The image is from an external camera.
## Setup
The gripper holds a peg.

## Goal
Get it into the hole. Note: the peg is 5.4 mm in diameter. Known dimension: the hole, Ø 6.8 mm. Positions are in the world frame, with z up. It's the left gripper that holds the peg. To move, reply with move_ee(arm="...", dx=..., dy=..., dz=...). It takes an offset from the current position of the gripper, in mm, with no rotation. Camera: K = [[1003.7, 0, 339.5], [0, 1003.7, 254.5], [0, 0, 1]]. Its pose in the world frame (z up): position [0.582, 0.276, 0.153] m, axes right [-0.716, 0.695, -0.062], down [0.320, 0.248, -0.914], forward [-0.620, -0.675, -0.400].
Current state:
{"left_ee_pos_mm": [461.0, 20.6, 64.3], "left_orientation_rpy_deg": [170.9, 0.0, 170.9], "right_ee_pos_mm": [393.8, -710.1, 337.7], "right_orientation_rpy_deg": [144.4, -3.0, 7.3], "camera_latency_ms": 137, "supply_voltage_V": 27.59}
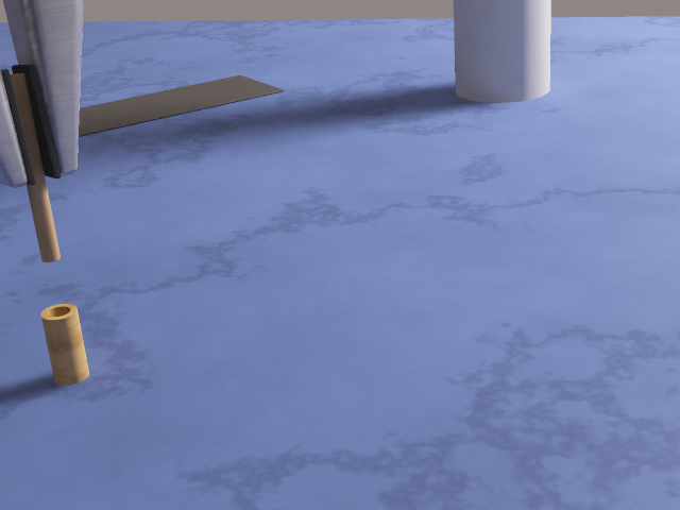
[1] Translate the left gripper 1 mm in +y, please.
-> move_ee(arm="left", dx=0.0, dy=1.0, dz=0.0)
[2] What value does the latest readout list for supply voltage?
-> 27.59 V
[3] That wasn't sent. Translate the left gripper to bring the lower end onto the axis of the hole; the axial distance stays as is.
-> move_ee(arm="left", dx=0.4, dy=-0.8, dz=0.0)
